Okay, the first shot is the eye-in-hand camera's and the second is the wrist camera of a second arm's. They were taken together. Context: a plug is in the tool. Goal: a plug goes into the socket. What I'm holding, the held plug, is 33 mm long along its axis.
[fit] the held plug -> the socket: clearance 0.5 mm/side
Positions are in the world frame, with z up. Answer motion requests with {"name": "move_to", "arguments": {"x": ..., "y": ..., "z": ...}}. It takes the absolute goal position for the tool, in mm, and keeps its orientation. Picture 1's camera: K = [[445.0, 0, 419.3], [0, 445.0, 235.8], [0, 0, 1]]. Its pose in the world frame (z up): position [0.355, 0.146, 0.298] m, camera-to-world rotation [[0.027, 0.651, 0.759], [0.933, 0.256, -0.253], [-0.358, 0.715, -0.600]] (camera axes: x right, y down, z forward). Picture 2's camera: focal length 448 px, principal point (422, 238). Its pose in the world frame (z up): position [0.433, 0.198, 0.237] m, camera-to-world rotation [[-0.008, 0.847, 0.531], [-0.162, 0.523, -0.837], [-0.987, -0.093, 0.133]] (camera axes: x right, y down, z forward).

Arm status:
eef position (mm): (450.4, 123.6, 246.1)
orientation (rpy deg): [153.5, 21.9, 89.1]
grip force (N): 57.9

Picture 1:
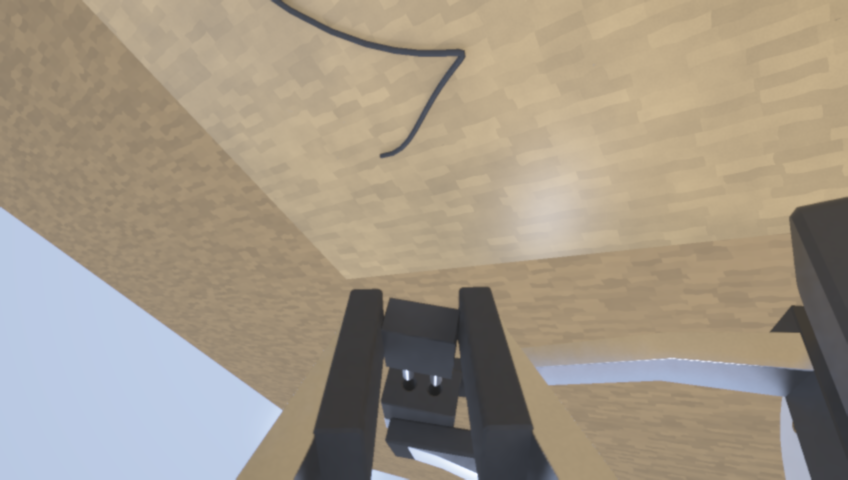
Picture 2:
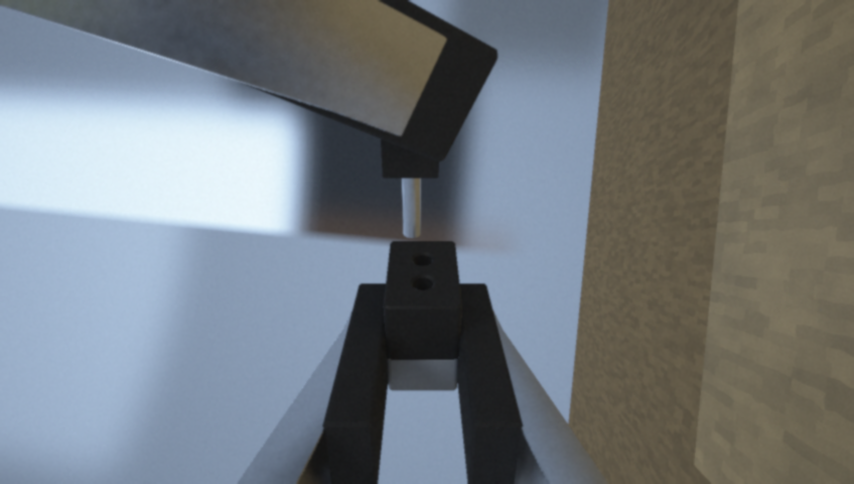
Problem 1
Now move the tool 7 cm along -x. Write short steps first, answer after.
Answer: Now at (450.4, 123.6, 246.1)
Move by (-70.0, 0.0, 0.0)
x: 450.4 - 70.0 = 380.4
y: 123.6 + 0.0 = 123.6
z: 246.1 + 0.0 = 246.1
=> {"name": "move_to", "arguments": {"x": 380.4, "y": 123.6, "z": 246.1}}
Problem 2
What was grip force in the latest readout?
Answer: 57.9 N
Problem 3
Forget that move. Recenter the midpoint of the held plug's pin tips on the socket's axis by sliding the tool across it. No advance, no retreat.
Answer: {"name": "move_to", "arguments": {"x": 450.4, "y": 122.7, "z": 244.2}}
